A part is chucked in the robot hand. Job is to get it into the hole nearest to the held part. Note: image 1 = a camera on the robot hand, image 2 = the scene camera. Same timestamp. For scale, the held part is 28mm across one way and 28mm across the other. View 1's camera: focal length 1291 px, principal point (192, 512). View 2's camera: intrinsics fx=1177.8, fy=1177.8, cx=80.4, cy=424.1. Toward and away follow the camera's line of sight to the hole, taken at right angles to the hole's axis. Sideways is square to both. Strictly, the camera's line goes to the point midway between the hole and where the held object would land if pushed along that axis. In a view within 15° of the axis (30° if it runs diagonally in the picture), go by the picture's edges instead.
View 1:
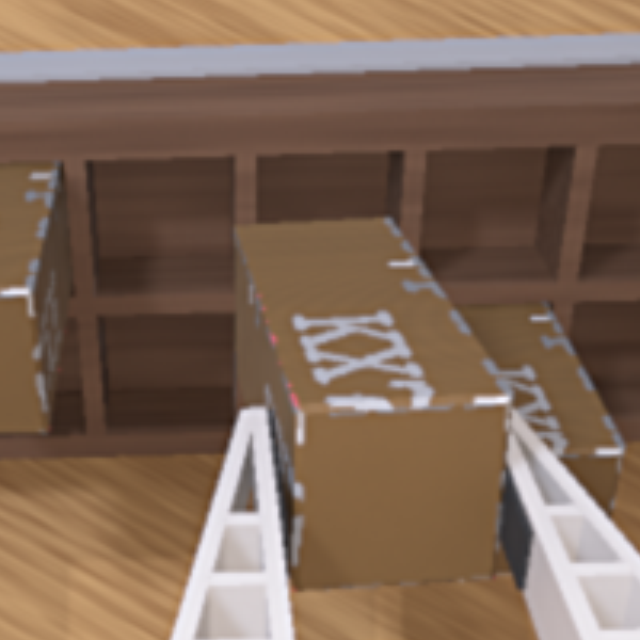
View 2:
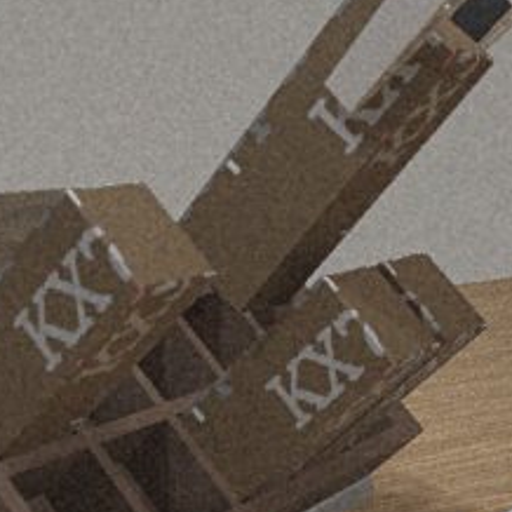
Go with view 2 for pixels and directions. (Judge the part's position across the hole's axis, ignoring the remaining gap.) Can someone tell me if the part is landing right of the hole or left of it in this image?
It's landing left of it.
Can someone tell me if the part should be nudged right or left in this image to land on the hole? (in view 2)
It should be nudged right.
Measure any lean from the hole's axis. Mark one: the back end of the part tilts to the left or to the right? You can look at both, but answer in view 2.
left
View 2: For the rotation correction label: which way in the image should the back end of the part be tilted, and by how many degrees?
Right, 4°
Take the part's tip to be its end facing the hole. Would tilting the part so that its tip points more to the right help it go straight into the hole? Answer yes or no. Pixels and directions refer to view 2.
no
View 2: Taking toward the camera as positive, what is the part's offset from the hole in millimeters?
6 mm
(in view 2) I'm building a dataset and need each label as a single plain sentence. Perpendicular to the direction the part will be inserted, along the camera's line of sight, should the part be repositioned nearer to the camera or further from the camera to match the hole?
It should be repositioned further from the camera.
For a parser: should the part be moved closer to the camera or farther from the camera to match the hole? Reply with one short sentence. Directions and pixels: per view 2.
It should be moved farther from the camera.
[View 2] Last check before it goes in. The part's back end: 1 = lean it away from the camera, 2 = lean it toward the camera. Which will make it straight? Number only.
2
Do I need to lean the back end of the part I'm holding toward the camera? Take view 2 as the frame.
Yes.
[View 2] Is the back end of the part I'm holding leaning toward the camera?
No.
